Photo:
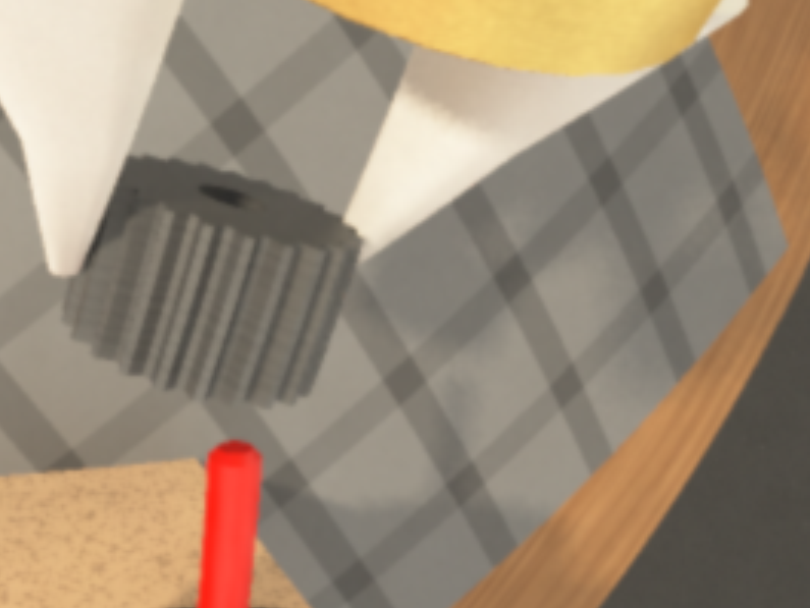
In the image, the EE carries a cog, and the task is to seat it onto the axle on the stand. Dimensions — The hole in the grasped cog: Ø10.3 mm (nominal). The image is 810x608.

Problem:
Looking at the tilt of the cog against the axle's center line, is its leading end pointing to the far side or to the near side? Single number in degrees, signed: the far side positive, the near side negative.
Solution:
5
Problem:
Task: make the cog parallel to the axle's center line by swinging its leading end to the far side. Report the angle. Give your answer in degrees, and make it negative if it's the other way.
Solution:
-5
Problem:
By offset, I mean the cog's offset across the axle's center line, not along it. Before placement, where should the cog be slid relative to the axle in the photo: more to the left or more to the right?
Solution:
It should be slid more to the right.
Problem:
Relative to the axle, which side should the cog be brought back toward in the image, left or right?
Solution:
Right
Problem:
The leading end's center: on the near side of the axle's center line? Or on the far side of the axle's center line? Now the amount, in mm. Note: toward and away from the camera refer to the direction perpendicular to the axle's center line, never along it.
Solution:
8.6 mm to the far side
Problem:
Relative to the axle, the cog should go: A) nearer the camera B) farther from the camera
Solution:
A
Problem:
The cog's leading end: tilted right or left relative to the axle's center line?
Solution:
left
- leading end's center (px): (188,343)
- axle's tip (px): (235,447)
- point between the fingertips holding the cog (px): (211,259)
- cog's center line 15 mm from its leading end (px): (218,246)
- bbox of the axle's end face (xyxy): [217, 440, 253, 454]
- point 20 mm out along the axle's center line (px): (240,307)
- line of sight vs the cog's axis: 69°
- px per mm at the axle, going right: 7.1
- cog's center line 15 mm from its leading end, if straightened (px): (189,240)
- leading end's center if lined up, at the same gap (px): (239,361)
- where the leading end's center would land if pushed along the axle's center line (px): (186,424)
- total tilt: 17°
